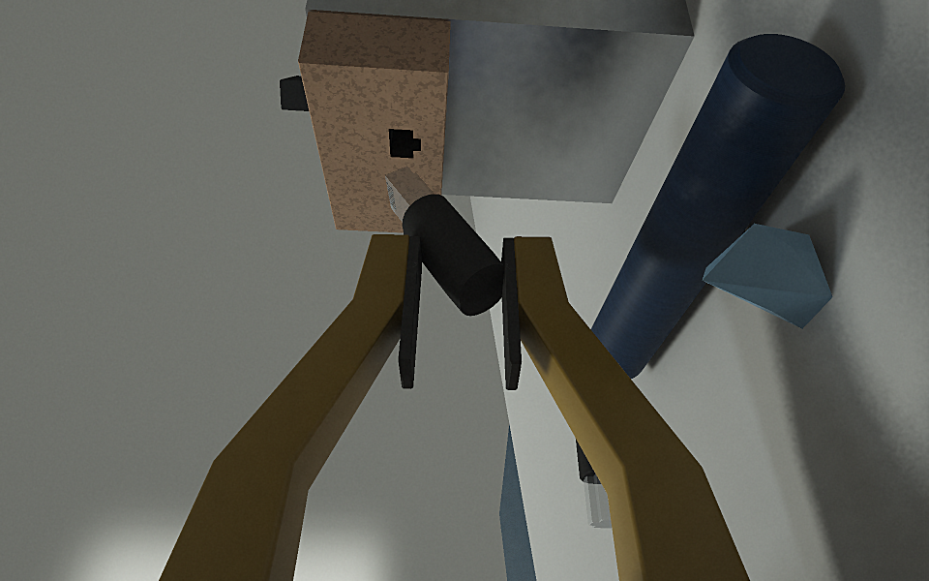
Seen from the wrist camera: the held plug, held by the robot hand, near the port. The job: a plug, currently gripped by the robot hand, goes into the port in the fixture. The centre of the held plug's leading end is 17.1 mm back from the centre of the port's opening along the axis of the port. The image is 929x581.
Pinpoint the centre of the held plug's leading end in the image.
(398,187)
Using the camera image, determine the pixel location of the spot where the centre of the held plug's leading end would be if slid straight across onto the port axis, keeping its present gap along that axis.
(397,192)
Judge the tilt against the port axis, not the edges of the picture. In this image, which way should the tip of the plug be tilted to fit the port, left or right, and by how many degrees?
Right, 30 degrees
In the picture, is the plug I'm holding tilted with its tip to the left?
Yes
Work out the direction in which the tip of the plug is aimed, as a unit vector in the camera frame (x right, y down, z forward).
[-0.52, -0.65, 0.55]
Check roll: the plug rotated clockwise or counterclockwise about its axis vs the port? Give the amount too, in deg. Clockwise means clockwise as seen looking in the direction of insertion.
Counterclockwise, 3°
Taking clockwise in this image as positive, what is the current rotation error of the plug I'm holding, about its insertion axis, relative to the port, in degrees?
-3°
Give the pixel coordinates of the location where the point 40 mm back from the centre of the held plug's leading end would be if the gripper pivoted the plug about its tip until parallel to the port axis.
(387,322)
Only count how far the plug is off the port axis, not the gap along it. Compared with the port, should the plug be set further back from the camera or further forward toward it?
Further back
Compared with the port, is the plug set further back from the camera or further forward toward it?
Further forward
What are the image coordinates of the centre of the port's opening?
(401,144)
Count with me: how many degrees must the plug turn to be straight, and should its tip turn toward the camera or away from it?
18 degrees, toward the camera.
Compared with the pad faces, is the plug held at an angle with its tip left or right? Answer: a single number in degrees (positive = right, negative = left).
-32
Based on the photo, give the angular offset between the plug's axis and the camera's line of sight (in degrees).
44°
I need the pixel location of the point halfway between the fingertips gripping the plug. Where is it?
(461,252)
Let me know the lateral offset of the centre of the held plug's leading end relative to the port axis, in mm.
2.4 mm
